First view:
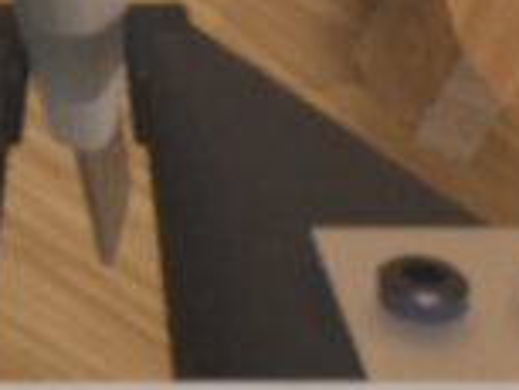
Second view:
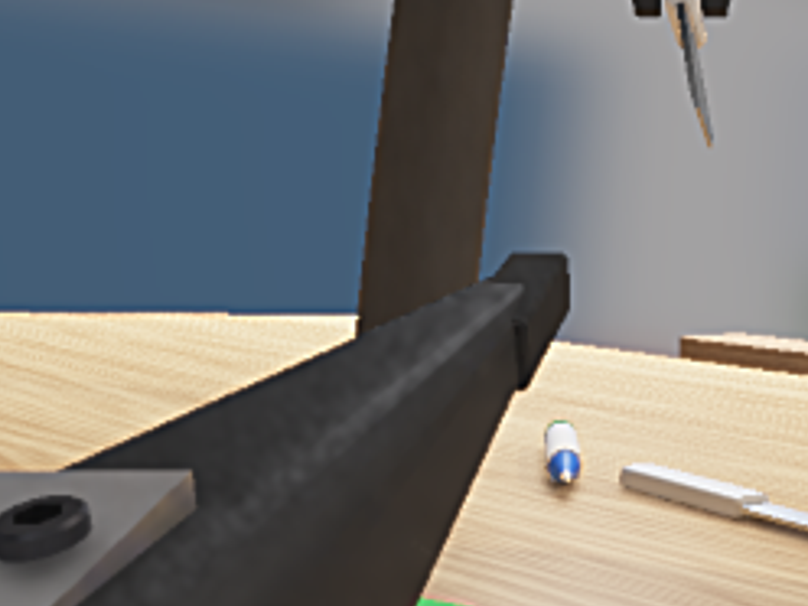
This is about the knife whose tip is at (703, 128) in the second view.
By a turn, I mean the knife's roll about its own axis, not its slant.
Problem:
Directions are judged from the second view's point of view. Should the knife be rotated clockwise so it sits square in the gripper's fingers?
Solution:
yes
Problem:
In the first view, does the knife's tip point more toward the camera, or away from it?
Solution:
away
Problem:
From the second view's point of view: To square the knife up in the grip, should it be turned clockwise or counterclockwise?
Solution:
clockwise
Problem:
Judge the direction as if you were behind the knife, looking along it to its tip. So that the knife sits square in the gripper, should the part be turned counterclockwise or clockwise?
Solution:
counterclockwise
